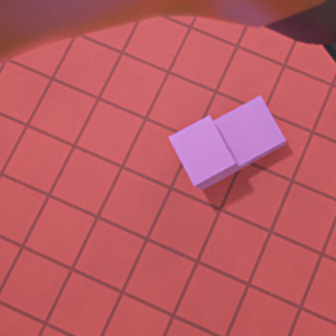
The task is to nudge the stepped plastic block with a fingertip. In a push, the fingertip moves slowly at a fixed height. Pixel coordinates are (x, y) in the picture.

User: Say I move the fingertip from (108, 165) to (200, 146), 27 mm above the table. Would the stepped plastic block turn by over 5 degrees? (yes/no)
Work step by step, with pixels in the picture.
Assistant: In the picture, it goes mostly right.
The center of mass is at (222, 145).
The push's line passes through the center of mass.
Pushing right, through the center of mass, slides it with almost no turn.
Answer: no
